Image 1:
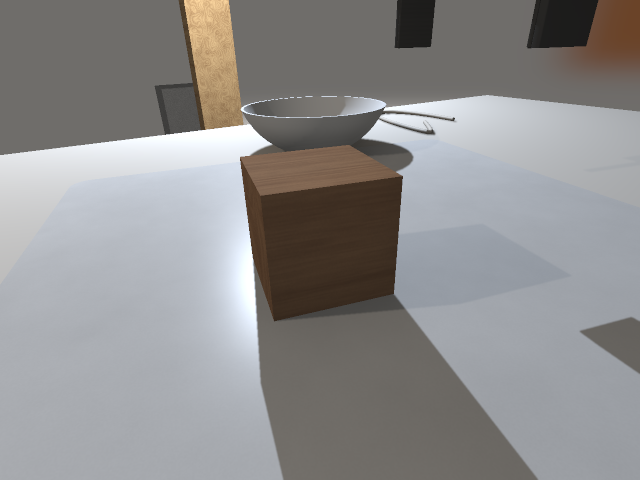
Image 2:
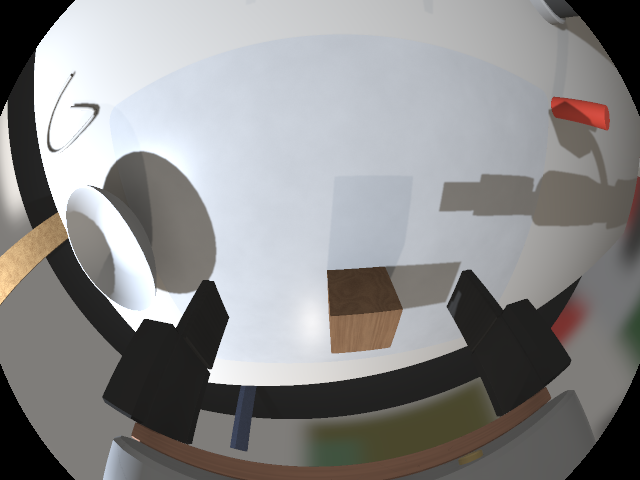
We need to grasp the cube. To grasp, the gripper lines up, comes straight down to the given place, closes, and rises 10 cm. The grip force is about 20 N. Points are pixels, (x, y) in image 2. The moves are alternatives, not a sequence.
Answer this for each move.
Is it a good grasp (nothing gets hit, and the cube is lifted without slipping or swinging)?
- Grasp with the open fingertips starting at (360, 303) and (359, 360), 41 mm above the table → No
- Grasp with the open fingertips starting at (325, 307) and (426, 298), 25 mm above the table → Yes
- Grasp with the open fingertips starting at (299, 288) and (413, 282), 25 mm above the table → Yes
